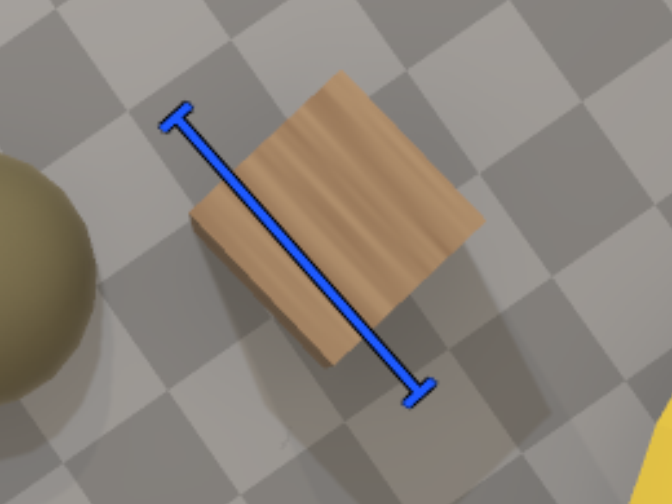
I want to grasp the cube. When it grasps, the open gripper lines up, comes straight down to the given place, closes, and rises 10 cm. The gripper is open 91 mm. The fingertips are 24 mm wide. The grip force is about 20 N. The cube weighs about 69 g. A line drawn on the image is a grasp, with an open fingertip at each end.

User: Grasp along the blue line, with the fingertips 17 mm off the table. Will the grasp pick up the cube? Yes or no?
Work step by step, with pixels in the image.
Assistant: Open fingertips: (175, 117) and (419, 393)
Way in: clear.
The fingers overlap it by 32 mm from their tips.
Width at the pads: 50 mm
Once gripped, the pads press on it about 10° from head-on.
Weight: about 69 g
Center of mass: (332, 226), 11 mm horizontally from the middle of where it's gripped
The pads can hold that.
Answer: Yes
